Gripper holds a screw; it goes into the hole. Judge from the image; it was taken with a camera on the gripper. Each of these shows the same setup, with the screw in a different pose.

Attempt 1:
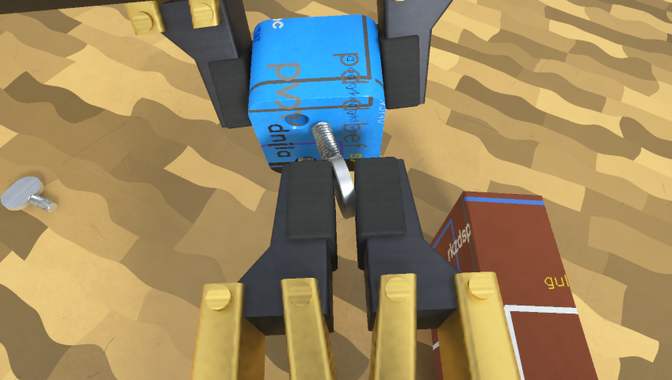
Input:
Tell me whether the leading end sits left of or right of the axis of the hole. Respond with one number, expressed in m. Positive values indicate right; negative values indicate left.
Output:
+0.0061

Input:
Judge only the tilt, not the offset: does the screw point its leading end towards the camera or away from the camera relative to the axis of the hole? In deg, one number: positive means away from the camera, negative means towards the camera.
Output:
+2

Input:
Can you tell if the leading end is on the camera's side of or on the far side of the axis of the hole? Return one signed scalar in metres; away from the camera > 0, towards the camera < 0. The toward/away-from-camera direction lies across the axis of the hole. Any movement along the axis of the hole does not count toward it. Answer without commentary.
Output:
+0.0014

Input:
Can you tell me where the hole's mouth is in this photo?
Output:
[296, 121]

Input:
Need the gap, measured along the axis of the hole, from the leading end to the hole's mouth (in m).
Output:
0.0008 m

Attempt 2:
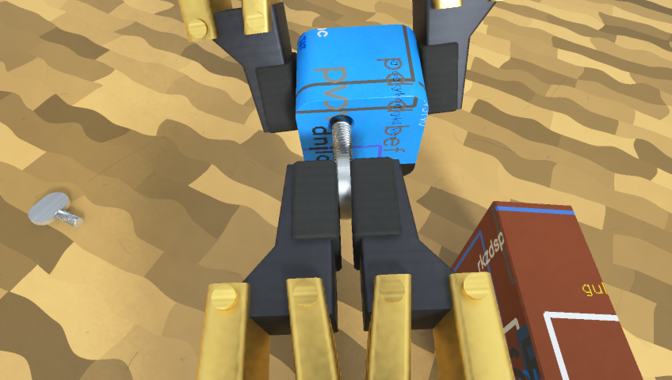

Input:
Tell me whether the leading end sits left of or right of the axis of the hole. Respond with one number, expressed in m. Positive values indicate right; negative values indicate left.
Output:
0.0000

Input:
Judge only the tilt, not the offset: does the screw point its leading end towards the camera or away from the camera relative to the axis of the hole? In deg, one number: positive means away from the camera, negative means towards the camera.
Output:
0

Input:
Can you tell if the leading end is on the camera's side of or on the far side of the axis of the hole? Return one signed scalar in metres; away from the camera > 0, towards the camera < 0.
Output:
0.0000

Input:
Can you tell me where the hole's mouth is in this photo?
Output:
[341, 123]

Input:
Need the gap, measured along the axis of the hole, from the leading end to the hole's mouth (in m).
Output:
0.0011 m

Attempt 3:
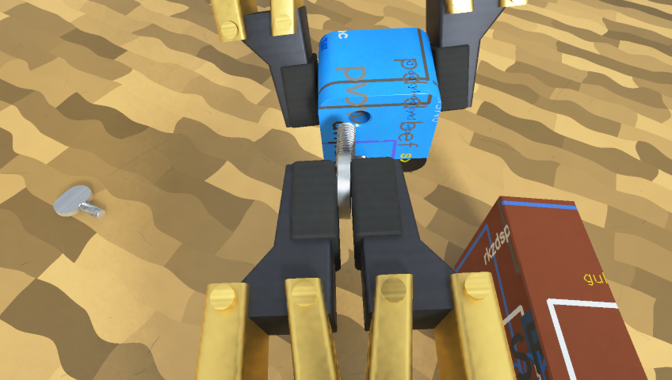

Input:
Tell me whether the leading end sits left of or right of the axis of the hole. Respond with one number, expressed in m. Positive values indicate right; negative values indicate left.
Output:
-0.0038

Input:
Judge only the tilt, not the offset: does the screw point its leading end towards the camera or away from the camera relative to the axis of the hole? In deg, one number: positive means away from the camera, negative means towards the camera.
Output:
+2

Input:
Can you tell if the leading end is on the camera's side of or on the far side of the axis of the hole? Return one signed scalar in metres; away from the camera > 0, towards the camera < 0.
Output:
-0.0055

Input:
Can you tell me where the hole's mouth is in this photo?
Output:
[359, 118]

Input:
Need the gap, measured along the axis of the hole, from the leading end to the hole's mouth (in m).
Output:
0.0073 m

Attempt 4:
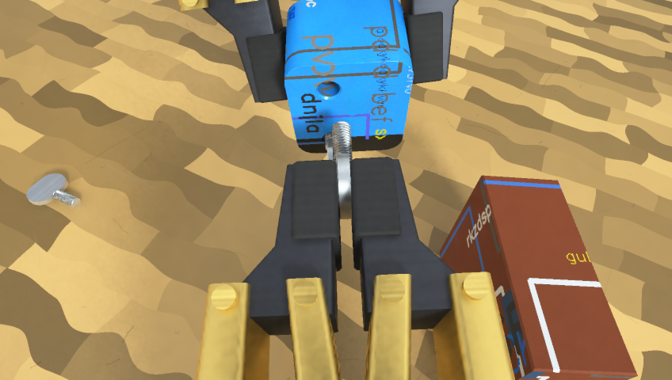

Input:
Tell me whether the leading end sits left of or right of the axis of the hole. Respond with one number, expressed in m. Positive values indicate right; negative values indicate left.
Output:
+0.0029

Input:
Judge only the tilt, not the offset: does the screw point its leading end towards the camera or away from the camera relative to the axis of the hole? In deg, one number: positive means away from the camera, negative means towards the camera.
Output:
0

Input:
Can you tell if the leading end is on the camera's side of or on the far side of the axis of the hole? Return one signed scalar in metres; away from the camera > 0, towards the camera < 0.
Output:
+0.0020

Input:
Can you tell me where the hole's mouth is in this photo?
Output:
[328, 90]

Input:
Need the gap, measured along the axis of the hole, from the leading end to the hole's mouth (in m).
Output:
0.0109 m

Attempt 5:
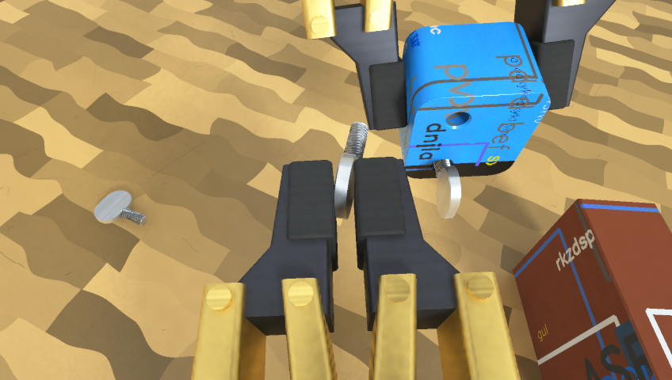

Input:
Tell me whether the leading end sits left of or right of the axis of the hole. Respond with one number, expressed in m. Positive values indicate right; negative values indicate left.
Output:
-0.0253

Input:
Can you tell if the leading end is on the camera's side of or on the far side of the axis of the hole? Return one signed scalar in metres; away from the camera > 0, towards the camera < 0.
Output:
-0.0065

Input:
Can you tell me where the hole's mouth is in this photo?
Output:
[457, 120]

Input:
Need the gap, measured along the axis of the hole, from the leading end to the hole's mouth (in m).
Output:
0.0015 m

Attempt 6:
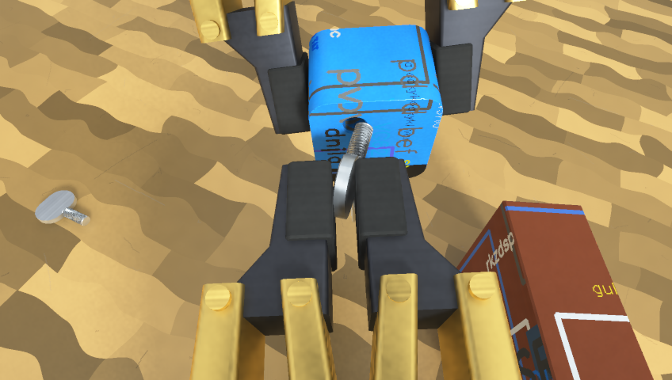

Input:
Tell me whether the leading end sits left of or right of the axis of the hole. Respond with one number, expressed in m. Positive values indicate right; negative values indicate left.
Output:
+0.0026

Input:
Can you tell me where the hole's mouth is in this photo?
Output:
[354, 125]

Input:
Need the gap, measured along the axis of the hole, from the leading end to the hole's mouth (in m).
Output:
0.0008 m

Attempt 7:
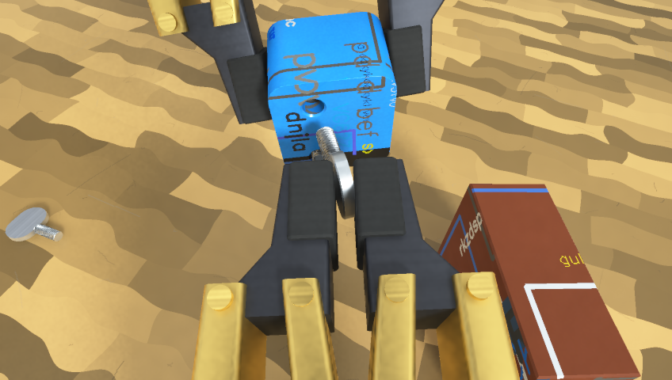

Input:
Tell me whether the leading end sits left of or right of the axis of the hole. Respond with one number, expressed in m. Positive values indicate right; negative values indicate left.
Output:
+0.0023

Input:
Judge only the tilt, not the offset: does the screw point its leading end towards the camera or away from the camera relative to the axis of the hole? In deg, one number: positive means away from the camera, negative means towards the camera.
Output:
+5

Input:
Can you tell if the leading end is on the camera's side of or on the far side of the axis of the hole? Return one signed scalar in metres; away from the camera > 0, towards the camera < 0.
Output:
+0.0024

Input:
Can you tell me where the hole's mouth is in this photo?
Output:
[313, 108]

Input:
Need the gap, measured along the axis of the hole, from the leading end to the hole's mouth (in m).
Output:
0.0069 m
